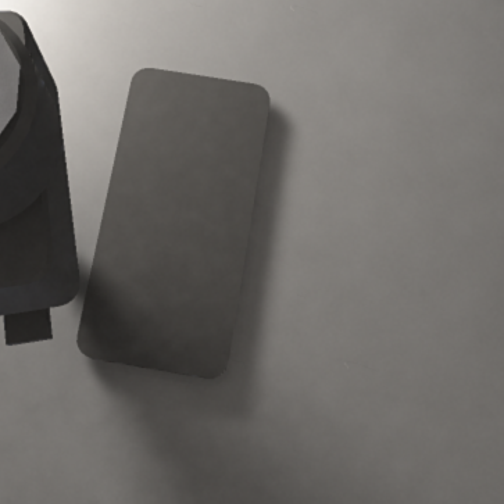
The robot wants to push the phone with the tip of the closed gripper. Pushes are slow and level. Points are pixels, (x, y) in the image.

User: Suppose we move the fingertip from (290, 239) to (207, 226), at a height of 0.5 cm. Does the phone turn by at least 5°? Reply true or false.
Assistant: false
